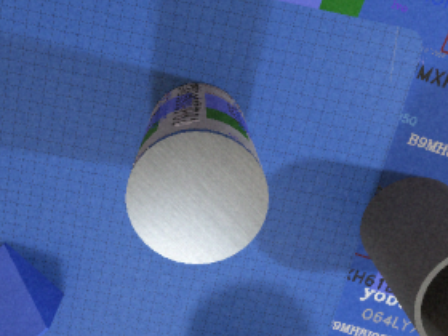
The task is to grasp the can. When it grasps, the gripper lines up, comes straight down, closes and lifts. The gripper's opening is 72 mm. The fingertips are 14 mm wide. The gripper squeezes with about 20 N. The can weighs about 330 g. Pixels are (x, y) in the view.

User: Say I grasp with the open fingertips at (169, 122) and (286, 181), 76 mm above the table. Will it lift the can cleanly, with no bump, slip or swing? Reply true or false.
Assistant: false
